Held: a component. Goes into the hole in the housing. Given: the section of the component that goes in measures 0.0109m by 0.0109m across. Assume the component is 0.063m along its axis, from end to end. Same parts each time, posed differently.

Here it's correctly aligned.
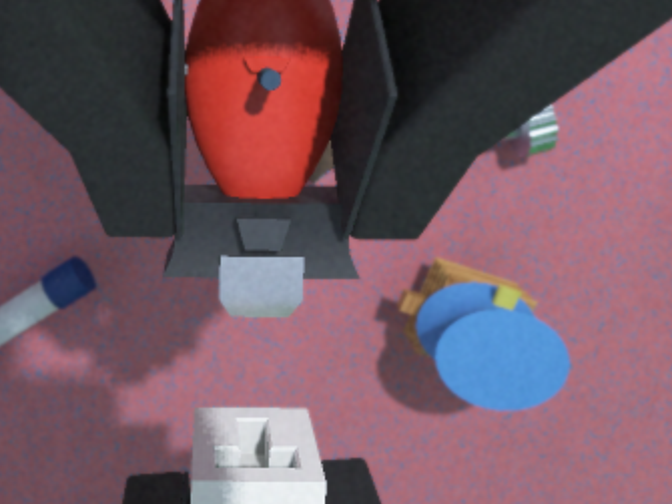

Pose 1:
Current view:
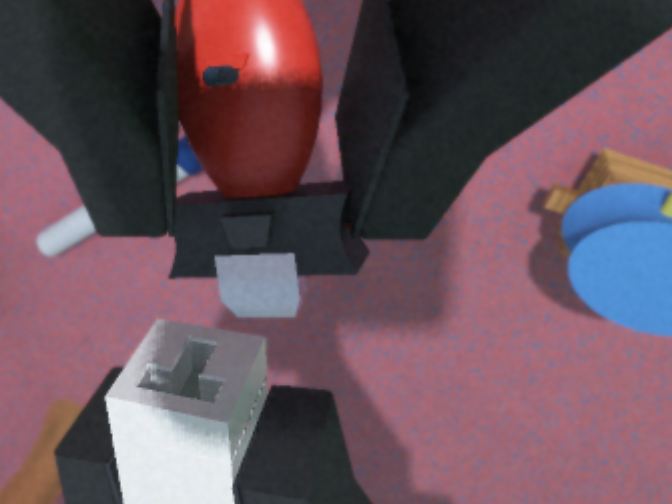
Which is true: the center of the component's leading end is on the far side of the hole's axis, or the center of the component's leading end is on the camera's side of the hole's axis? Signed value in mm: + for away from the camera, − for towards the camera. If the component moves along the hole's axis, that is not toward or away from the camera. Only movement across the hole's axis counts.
-1.2
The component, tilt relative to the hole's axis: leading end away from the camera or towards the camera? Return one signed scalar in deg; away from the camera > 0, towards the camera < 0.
-18
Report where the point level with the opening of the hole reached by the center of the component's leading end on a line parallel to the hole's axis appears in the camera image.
(276, 364)
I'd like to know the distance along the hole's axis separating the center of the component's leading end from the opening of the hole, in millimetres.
9.9 mm
